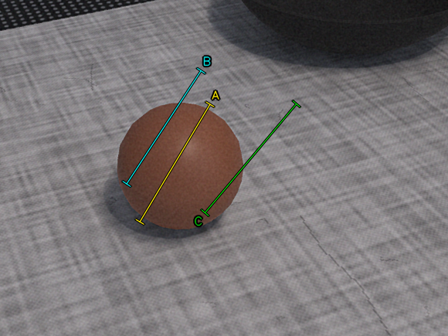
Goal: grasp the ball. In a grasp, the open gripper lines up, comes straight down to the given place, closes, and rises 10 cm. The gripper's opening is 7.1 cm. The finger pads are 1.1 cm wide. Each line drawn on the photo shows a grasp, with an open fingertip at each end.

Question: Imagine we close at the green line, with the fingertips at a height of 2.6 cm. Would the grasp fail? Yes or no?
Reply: Yes
